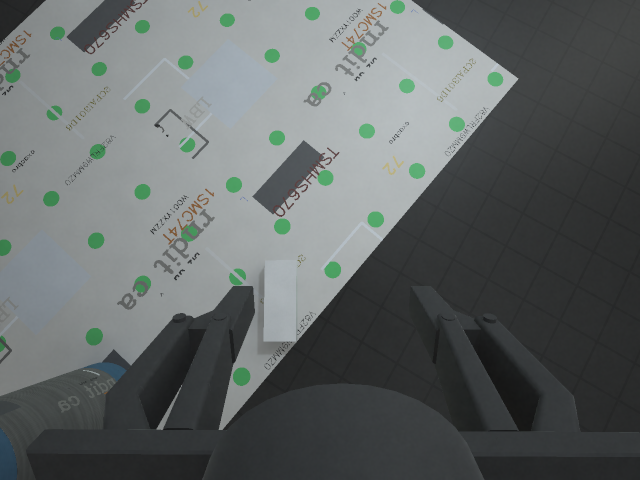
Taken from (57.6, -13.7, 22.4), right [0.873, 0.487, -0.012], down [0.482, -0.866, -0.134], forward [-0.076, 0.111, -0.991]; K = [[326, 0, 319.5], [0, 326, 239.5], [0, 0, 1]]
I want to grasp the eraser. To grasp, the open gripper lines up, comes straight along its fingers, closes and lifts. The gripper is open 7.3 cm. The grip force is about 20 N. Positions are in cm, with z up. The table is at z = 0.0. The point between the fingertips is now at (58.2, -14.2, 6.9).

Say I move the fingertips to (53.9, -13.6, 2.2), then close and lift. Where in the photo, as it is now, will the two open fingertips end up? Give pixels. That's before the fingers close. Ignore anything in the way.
(215, 252) and (332, 252)

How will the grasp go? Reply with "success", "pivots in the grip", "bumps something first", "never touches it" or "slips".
never touches it

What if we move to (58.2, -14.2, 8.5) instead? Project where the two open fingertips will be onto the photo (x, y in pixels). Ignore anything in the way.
(244, 301) and (417, 301)

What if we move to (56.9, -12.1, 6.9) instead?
(253, 246) and (405, 246)

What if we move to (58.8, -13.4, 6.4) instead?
(275, 290) and (425, 290)

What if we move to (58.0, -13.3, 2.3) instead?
(273, 280) and (392, 280)
